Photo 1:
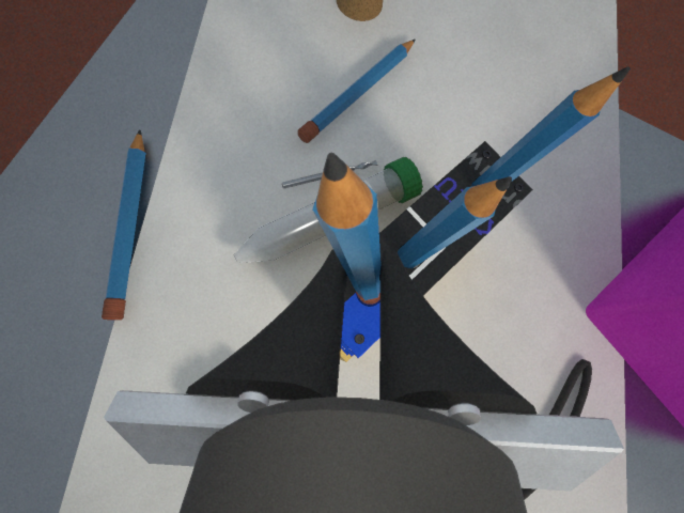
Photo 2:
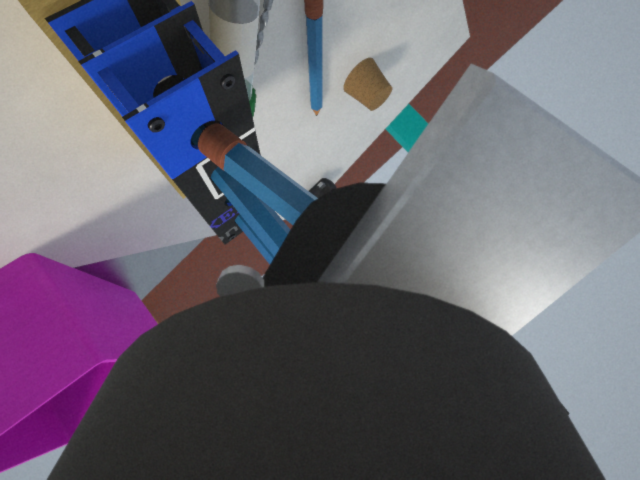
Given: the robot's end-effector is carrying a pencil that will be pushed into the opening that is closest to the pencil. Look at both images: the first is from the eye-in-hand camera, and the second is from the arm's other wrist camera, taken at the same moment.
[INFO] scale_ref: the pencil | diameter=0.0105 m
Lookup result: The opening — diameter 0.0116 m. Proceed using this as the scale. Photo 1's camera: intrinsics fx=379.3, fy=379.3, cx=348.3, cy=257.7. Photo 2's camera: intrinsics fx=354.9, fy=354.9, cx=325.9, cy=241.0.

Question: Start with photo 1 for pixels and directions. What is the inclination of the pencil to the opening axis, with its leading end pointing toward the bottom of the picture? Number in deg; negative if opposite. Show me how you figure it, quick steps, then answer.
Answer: Leading end at (370,291)
50 mm back along its center line: (363,267)
If it were straight, that would be at (401,269)
The difference has a component of 2.2 px toward the top of the picture
At about 3.4 px/mm, that's 2.2 / 3.4 = 0.6 mm
Its rear end leans asin(0.6 / 50) = 1° that way, so its leading end points toward the bottom of the picture
Answer: +1

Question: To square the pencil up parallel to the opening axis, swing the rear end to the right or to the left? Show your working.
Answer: Leading end at (370,291)
50 mm back along its center line: (363,267)
If it were straight, that would be at (401,269)
The difference has a component of 37.9 px to the left
At about 3.39 px/mm, that's 37.9 / 3.39 = 11.2 mm
Its rear end leans asin(11.2 / 50) = 13° that way, so its leading end points to the right
Answer: Right
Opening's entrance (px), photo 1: (369,292)
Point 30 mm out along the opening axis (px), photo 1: (385,281)
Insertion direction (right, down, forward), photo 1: [-0.13, 0.21, 0.97]
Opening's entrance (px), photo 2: (207,135)
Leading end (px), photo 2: (210,137)
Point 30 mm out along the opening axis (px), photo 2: (267,208)
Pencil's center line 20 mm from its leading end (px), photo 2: (256,173)
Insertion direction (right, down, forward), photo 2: [-0.64, -0.75, 0.16]
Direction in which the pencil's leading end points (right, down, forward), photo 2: [-0.76, -0.60, 0.27]
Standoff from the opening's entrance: 1.1 mm
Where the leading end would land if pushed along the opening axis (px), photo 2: (208,135)
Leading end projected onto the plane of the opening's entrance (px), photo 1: (369,292)
